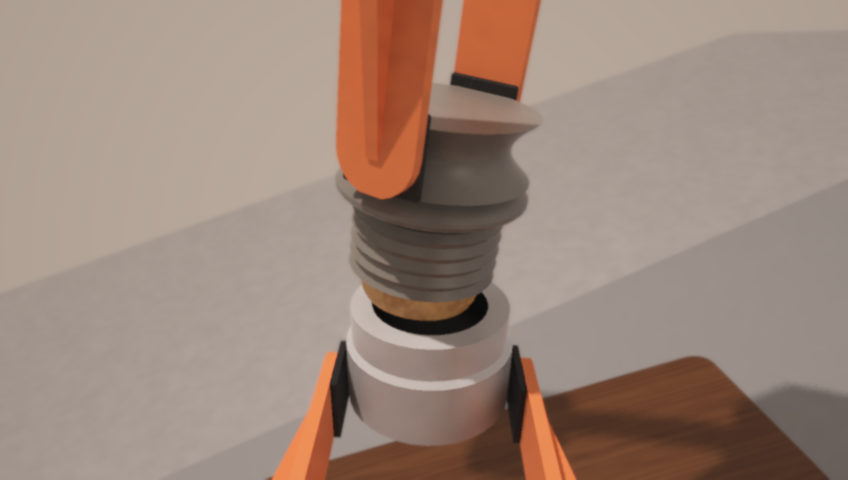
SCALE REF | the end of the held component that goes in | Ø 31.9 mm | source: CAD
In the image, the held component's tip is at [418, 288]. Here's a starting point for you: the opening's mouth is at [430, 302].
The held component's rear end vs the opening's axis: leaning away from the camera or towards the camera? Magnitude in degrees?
1.9 degrees towards

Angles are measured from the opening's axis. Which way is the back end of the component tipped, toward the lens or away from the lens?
Toward the lens

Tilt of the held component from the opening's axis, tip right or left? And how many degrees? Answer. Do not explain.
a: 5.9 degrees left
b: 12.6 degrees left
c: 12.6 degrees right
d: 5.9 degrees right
a

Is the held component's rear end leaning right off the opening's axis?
yes

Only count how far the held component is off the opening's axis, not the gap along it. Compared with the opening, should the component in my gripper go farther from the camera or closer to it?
It should go closer to the camera.

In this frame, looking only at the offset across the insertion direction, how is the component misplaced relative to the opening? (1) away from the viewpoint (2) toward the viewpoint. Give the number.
1
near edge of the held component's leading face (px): [416, 320]
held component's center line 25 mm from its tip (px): [429, 207]
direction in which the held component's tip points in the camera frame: [-0.12, 0.89, 0.45]
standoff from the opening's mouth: 3 mm
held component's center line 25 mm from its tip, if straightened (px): [419, 205]
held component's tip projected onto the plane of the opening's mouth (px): [418, 299]
